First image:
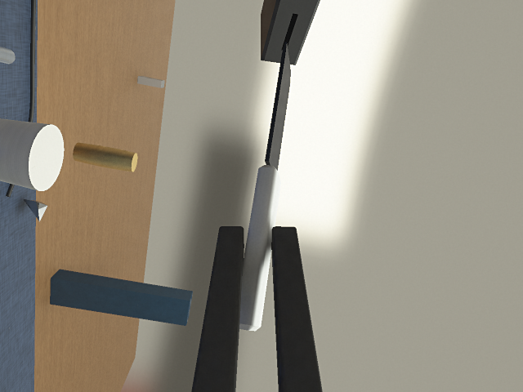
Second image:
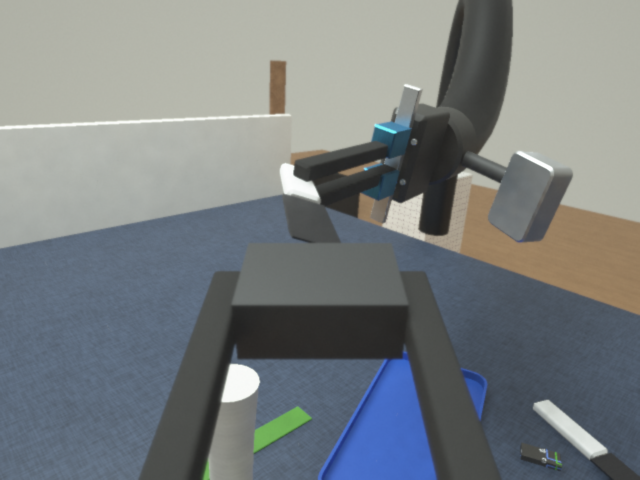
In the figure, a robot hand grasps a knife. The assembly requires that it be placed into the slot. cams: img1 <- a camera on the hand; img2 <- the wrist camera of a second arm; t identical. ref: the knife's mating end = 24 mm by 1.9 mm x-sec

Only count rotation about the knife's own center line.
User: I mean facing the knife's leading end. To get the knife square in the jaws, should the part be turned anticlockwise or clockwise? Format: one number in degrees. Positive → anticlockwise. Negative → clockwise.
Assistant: 10
